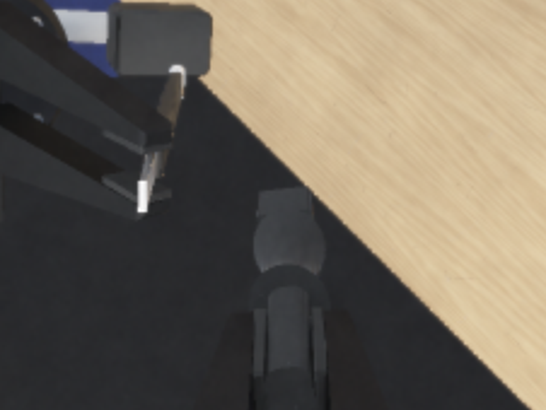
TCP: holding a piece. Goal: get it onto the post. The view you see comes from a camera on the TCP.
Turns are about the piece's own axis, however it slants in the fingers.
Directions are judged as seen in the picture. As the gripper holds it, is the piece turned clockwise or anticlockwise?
anticlockwise
